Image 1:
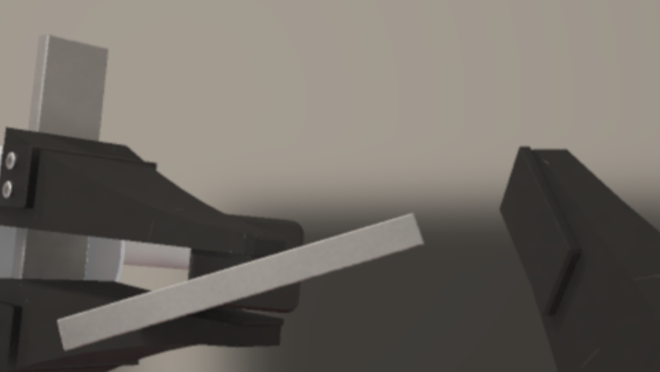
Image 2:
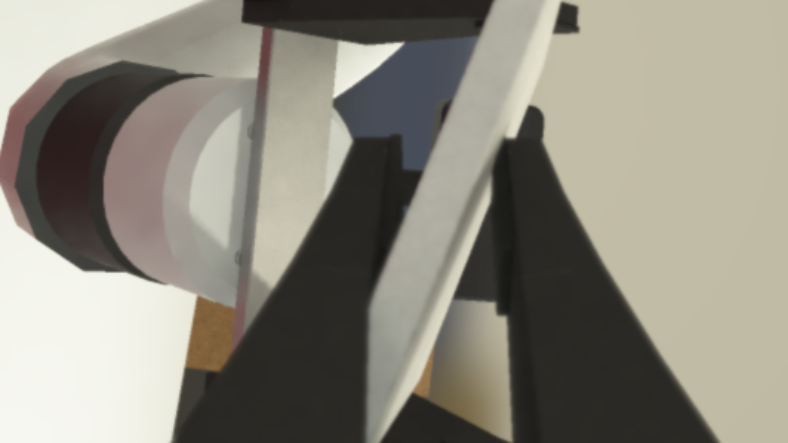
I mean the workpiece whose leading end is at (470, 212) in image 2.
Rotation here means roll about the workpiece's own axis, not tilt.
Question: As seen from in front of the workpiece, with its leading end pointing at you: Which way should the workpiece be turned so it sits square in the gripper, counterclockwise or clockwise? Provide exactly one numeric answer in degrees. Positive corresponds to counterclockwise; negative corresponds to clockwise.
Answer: -22
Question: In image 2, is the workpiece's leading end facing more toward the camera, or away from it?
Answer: away
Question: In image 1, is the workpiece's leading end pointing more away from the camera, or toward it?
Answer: toward
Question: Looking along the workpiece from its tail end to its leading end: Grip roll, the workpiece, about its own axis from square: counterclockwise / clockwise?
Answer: clockwise
